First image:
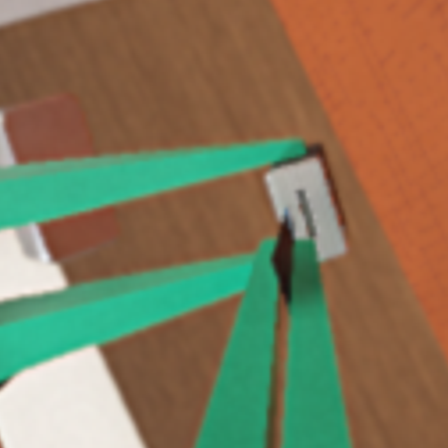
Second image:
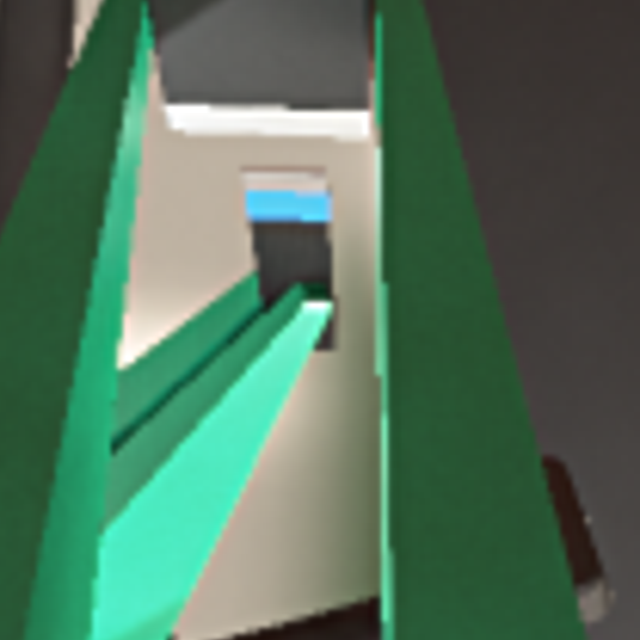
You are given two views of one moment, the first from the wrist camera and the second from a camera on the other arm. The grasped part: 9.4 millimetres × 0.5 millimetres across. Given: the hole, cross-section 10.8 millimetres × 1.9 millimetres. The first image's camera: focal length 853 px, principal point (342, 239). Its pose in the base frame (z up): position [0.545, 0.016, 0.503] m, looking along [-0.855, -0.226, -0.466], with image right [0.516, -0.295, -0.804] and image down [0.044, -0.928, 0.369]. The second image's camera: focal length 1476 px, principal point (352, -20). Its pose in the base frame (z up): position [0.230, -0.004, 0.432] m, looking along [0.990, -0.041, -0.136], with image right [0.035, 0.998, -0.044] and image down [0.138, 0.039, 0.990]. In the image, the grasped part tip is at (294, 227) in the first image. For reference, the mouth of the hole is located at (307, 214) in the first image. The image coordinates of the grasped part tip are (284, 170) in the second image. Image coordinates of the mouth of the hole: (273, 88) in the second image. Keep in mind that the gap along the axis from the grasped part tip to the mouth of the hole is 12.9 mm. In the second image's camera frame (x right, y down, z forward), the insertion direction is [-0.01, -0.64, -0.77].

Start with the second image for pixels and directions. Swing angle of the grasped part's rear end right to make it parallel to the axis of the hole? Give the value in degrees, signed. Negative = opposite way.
-0.7
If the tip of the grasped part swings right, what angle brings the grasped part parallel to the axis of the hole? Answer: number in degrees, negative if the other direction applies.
0.7
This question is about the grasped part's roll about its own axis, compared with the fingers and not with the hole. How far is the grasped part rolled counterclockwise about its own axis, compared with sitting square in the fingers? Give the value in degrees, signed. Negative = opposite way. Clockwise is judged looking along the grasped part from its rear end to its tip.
16.5
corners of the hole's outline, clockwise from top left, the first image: (295, 191), (303, 189), (319, 237), (310, 239)
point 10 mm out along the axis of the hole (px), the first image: (306, 224)
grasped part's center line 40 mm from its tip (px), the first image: (282, 282)
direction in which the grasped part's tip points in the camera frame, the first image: [-0.01, -0.22, 0.97]
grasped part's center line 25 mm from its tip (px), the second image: (295, 280)
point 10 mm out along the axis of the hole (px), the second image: (277, 141)
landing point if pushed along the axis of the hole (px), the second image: (279, 104)
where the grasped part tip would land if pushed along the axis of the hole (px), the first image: (297, 213)
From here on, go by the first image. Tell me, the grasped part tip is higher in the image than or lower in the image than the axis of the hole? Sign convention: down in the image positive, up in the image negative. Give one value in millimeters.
-0.1
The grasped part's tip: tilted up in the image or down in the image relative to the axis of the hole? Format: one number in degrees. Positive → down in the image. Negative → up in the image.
0.6
